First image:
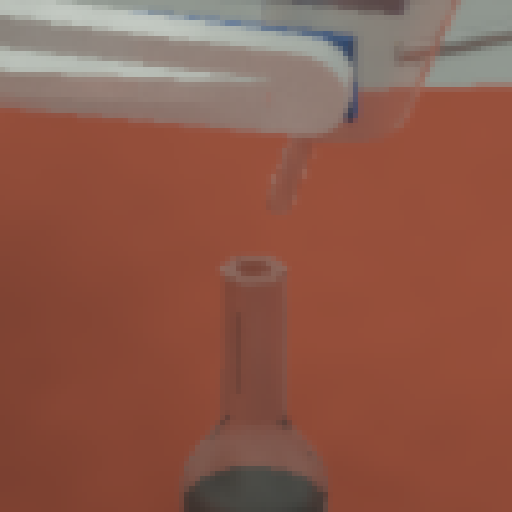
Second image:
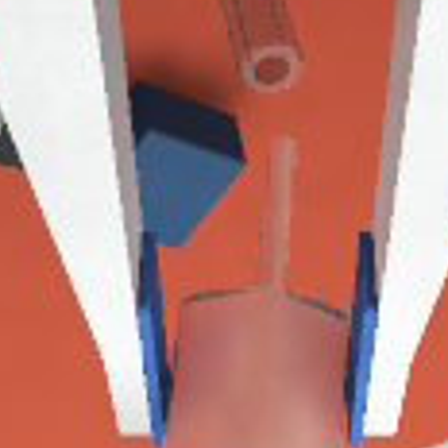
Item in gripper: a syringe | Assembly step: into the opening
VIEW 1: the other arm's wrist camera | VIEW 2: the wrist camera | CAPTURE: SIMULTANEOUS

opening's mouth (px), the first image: [253, 268]
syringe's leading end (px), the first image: [277, 206]
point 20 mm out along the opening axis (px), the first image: [252, 116]
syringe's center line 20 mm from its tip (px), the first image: [324, 89]
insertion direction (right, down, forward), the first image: [0.05, 0.87, 0.49]
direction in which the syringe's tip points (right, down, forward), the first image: [-0.19, 0.61, 0.77]
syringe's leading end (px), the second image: [284, 141]
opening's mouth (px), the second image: [272, 70]
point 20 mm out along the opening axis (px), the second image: [306, 191]
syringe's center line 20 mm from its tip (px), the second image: [266, 304]
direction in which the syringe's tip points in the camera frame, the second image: [0.10, -0.96, 0.26]
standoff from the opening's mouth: 8.8 mm
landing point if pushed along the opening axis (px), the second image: [269, 90]
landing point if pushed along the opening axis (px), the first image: [277, 272]
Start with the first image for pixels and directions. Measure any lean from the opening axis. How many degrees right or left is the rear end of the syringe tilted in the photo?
14.9° right.
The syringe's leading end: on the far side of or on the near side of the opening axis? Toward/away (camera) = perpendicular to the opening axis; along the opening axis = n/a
near side
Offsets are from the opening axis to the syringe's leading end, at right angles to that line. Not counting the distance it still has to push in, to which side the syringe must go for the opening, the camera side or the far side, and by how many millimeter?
To the far side, 1.1 mm.
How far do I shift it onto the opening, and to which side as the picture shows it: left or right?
2.9 mm to the left
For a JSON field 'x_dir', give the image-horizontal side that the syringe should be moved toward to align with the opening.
left
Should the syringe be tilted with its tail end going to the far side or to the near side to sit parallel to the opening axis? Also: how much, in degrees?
21.6° to the far side
